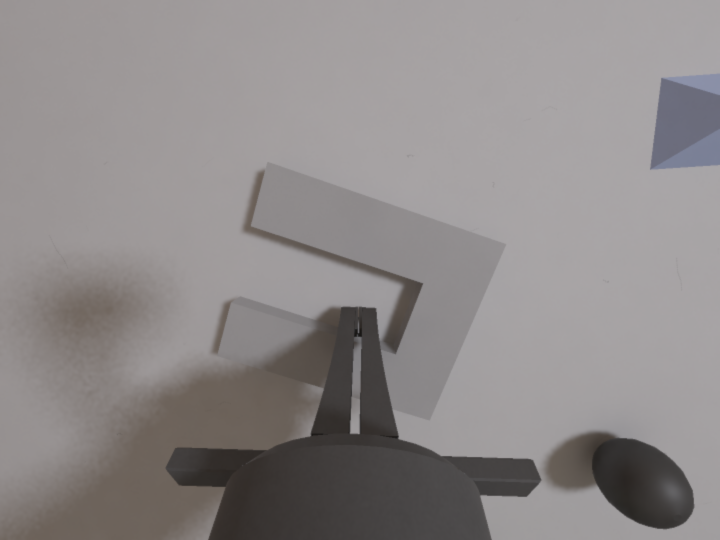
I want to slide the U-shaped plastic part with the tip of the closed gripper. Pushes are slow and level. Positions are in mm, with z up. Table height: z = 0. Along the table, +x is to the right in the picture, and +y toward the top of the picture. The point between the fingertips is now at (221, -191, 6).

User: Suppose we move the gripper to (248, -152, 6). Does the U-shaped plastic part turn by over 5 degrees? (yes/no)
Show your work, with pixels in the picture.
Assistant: The push goes from (358, 310) to (416, 229).
In the picture, it goes mostly up.
The center of mass is at (367, 302).
The push's line passes through the center of mass.
Pushing up, through the center of mass, slides it with almost no turn.
Answer: no
